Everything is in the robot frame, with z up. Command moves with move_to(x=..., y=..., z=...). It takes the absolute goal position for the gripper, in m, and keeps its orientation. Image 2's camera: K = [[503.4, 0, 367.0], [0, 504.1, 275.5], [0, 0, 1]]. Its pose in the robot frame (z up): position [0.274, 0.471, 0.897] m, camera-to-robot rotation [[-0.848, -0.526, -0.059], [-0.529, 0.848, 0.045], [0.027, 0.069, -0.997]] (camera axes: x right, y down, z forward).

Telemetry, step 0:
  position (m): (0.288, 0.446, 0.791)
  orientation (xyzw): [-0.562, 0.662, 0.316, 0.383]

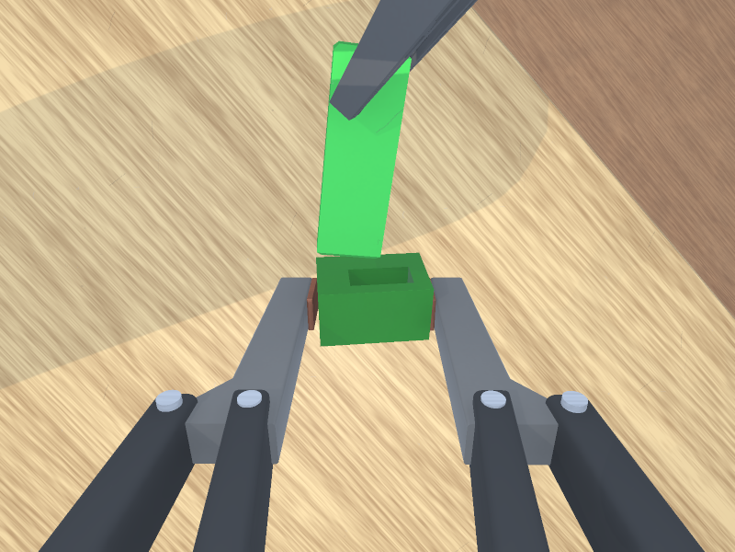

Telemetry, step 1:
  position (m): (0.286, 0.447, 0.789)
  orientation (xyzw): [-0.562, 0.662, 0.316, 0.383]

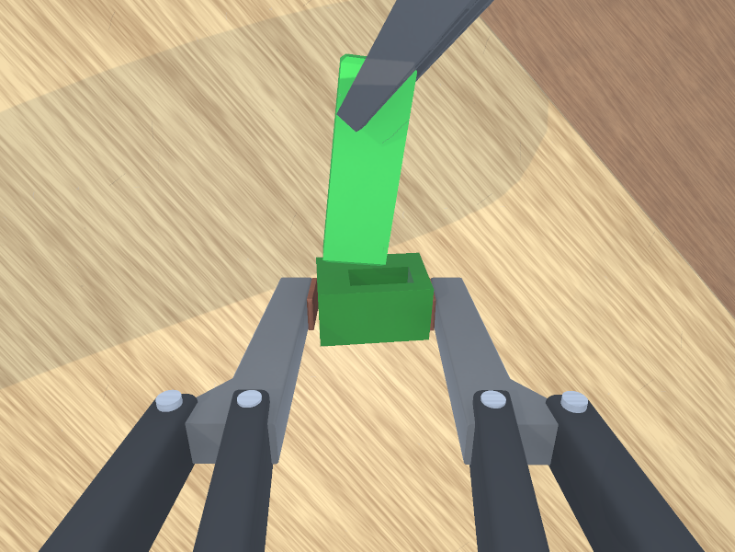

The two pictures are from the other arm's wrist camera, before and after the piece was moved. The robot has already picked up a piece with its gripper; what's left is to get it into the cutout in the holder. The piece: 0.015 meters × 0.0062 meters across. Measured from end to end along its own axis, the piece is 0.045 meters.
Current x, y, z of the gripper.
(0.286, 0.447, 0.789)
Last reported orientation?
[-0.562, 0.662, 0.316, 0.383]
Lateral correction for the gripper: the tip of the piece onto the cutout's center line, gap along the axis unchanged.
move_to(x=0.282, y=0.439, z=0.780)
